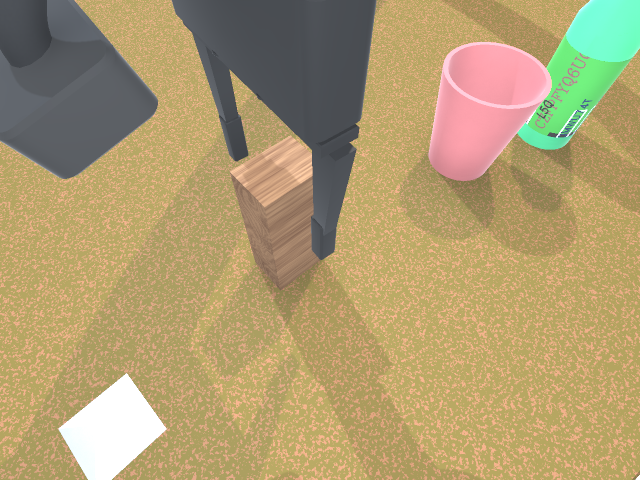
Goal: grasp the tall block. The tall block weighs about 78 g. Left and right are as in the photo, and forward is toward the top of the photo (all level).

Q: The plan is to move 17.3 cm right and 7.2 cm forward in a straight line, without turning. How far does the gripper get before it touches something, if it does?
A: About 14.8 cm
